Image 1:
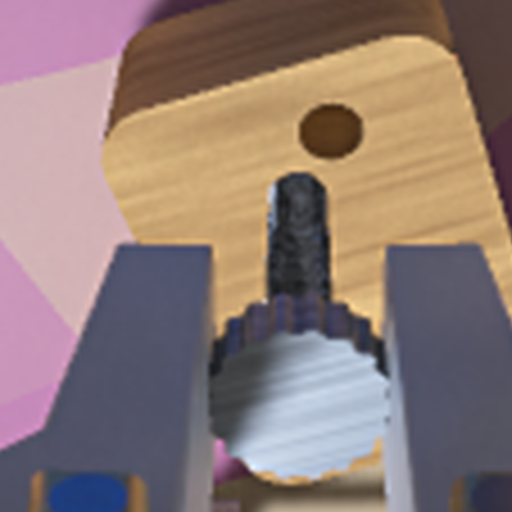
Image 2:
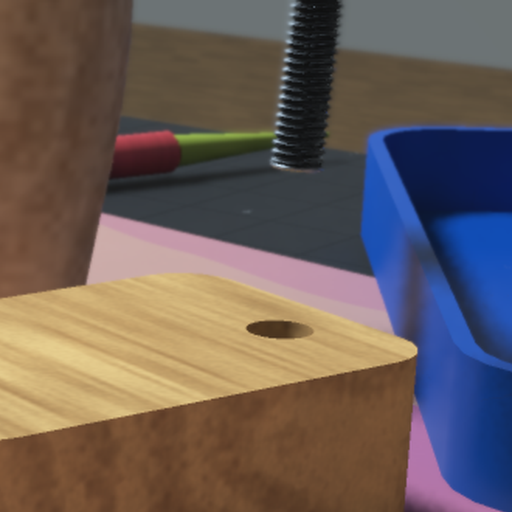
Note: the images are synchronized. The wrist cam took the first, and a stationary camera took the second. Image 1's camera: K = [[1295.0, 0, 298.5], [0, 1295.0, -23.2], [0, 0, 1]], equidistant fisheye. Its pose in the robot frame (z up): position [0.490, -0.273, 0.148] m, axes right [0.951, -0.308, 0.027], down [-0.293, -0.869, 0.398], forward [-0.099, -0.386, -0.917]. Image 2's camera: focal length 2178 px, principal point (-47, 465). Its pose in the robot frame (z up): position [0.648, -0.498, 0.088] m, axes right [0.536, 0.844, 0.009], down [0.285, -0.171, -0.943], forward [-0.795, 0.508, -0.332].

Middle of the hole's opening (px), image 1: (331, 132)
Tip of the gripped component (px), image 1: (298, 196)
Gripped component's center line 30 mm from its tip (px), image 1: (298, 374)
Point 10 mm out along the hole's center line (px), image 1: (335, 180)
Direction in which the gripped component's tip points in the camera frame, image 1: [0.00, -0.32, 0.95]
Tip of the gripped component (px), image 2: (296, 168)
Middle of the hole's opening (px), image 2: (279, 329)
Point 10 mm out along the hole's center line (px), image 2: (285, 239)
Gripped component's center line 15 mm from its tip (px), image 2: (314, 28)
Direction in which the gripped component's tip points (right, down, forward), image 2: [-0.09, 0.95, 0.29]
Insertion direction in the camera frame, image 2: [-0.01, 0.94, 0.33]
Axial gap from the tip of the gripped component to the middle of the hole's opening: 17 mm
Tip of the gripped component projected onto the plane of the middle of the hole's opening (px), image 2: (286, 318)
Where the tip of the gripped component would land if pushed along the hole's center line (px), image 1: (294, 112)
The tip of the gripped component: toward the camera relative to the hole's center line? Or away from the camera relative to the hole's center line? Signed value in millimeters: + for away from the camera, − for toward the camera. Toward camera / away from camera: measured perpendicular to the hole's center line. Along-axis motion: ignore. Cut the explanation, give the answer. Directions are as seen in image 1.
-3
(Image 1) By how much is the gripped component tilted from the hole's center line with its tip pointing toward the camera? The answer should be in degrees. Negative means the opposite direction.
-5
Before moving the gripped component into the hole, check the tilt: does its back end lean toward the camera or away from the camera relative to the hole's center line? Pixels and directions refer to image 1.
Toward
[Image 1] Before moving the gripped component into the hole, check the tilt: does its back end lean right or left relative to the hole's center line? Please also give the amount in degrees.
Left, 1 degree
